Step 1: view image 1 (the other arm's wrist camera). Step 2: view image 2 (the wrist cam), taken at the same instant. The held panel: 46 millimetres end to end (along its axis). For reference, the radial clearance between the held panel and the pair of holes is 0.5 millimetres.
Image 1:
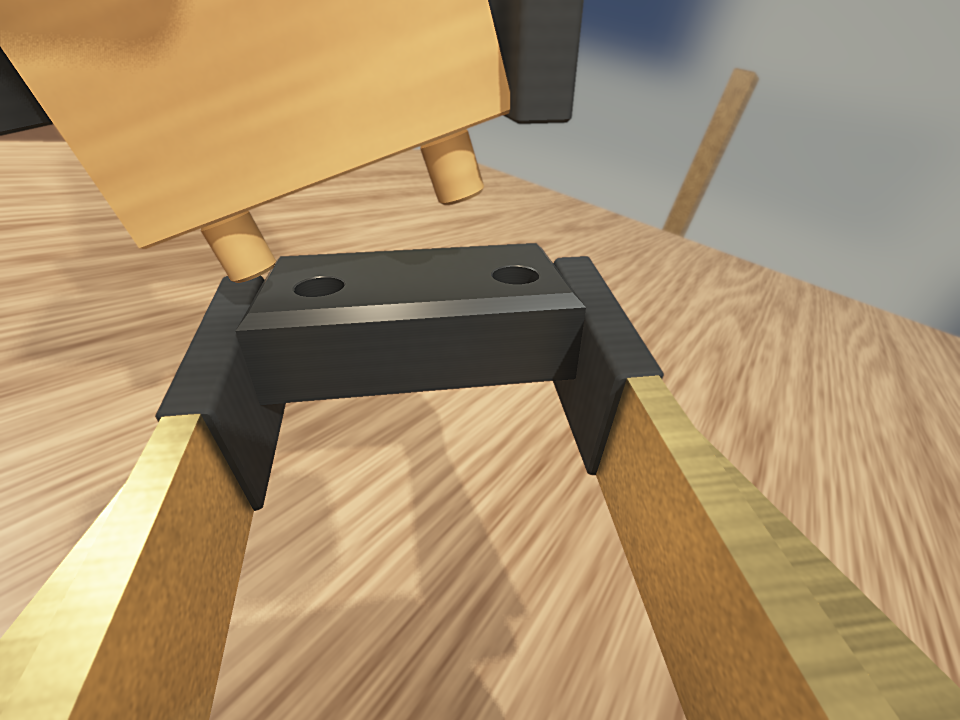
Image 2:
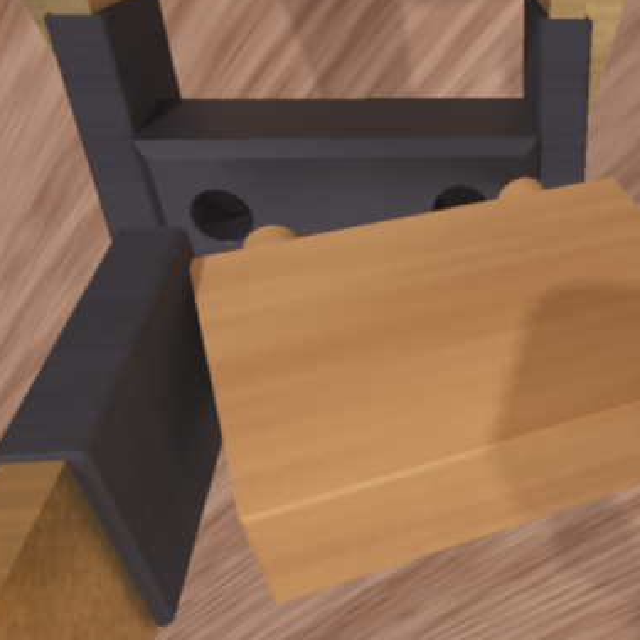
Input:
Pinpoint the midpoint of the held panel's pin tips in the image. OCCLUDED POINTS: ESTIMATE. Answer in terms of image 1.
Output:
[358, 236]
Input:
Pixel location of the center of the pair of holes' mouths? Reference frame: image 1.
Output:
[419, 280]
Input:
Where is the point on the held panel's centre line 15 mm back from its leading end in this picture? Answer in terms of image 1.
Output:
[311, 130]
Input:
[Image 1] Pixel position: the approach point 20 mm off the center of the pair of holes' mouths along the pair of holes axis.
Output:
[410, 153]
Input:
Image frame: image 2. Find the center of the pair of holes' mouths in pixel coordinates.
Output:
[343, 215]
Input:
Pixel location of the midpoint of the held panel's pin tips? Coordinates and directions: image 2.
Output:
[401, 221]
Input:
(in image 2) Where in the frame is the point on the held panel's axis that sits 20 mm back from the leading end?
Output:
[448, 317]
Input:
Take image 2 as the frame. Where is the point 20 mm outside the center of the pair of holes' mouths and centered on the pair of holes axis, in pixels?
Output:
[330, 294]
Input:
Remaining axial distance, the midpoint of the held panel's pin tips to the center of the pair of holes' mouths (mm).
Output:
9.3 mm
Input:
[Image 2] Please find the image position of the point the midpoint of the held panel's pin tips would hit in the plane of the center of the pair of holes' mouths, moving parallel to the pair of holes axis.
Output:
[403, 188]
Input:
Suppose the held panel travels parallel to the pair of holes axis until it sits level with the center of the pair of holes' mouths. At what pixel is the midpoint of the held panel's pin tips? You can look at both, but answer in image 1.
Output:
[366, 293]
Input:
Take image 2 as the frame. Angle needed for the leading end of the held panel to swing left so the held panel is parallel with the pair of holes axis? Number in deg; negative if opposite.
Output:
-18
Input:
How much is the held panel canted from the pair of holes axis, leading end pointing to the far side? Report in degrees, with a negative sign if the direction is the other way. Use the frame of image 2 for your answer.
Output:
-2
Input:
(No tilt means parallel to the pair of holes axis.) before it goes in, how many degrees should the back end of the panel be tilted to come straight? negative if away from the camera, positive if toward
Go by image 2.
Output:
+2°
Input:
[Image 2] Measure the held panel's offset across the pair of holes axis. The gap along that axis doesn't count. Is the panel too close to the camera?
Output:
Yes.
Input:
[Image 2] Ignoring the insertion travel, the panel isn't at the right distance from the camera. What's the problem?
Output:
It's too close to the camera.
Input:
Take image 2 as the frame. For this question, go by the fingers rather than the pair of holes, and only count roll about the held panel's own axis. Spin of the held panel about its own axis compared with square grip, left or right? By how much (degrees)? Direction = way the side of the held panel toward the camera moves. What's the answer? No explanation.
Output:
right, 1°
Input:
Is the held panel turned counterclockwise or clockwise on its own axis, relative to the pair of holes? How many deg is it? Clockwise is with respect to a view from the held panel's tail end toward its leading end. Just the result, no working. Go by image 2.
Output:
counterclockwise, 1°
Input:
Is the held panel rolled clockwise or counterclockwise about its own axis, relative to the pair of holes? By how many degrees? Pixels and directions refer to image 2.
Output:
counterclockwise, 1°
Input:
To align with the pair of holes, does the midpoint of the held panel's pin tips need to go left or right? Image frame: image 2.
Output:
left
